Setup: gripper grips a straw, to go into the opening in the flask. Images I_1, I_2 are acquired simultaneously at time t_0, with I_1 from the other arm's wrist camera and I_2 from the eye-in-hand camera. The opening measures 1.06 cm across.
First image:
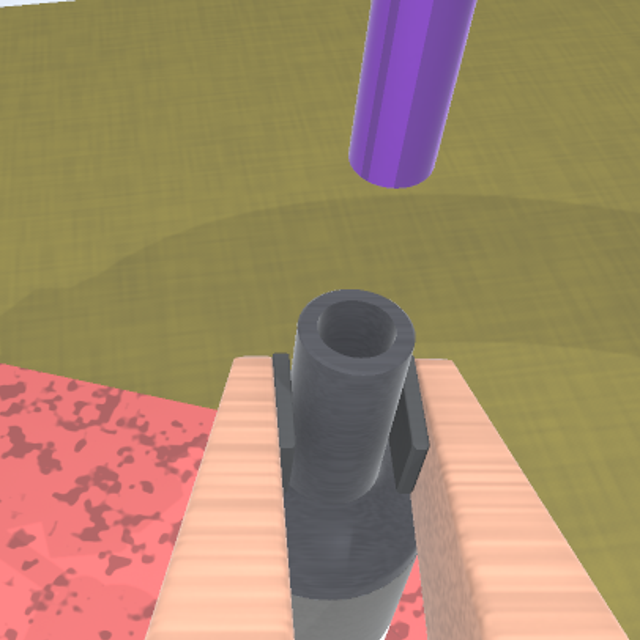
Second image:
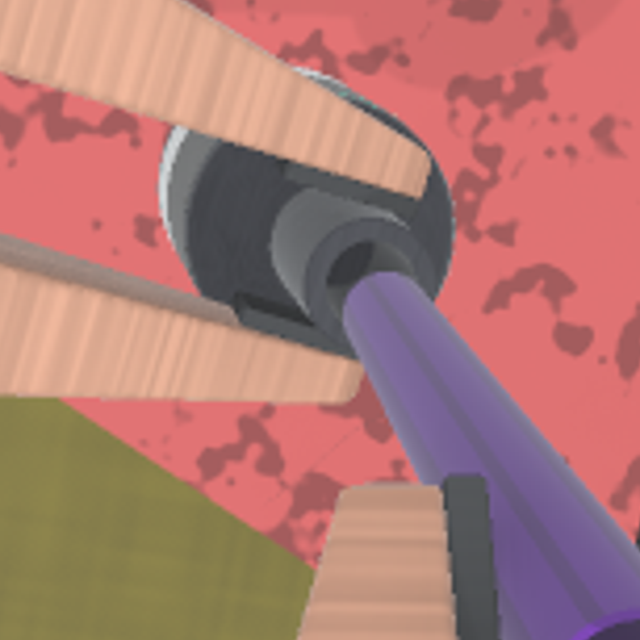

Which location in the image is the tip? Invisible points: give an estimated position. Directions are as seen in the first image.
(391, 157)
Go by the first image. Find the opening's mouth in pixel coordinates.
(356, 328)
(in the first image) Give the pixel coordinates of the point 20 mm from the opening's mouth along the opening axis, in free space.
(381, 210)
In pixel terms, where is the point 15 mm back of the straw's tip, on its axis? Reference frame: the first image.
(417, 31)
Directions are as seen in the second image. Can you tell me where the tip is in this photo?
(386, 315)
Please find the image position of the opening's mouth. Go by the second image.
(371, 286)
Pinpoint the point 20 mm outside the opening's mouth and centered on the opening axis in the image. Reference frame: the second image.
(400, 317)
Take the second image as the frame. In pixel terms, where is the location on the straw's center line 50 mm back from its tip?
(435, 390)
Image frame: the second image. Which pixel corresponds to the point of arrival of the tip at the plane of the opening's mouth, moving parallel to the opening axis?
(343, 268)
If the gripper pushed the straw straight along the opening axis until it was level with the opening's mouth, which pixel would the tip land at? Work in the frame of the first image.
(351, 349)
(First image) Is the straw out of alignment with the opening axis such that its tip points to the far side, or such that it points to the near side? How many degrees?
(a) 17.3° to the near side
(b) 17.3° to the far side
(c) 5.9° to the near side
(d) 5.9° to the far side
d
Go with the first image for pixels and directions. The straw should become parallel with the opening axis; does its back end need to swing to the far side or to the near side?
Far side
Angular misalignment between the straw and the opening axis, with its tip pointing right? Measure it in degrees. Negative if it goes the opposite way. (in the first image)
0.2
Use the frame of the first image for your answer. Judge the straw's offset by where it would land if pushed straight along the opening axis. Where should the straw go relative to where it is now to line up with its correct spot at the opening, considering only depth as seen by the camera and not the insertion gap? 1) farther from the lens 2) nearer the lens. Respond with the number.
1
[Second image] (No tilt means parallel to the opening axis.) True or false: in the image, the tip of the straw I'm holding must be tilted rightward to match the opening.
False
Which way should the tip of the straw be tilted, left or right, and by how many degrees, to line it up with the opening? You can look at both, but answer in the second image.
Left, 4.9 degrees
